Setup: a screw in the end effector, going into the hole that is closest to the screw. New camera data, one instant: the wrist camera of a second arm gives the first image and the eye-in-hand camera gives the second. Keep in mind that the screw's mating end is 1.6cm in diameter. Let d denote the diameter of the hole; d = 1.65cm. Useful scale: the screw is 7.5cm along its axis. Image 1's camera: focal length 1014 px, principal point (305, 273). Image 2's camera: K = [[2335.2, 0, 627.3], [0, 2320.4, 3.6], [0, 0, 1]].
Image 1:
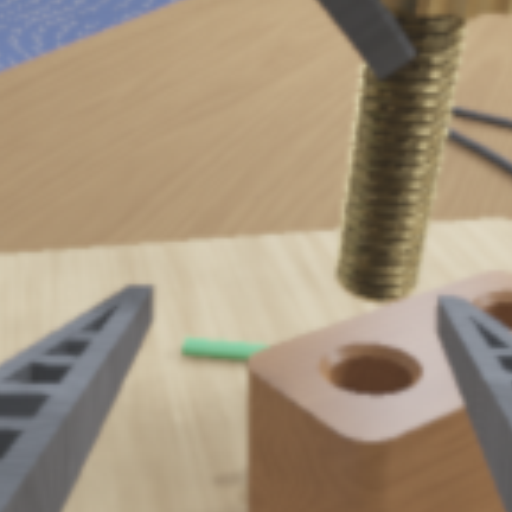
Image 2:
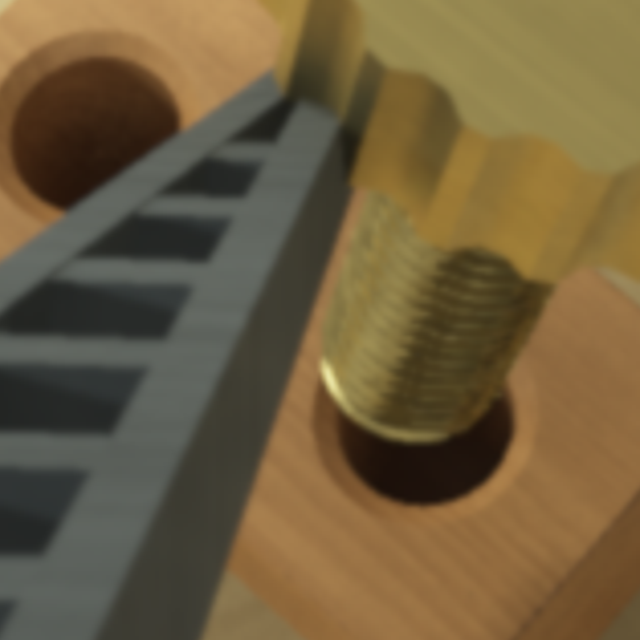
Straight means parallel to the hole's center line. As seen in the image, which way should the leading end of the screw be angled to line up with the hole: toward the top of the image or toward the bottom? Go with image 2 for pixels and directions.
top
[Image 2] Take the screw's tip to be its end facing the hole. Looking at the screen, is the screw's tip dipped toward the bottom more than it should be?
Yes
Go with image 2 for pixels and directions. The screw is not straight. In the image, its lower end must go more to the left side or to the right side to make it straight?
right
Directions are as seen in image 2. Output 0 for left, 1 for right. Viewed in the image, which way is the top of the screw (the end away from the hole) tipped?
1
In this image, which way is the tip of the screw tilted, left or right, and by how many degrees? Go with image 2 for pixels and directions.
Left, 12 degrees
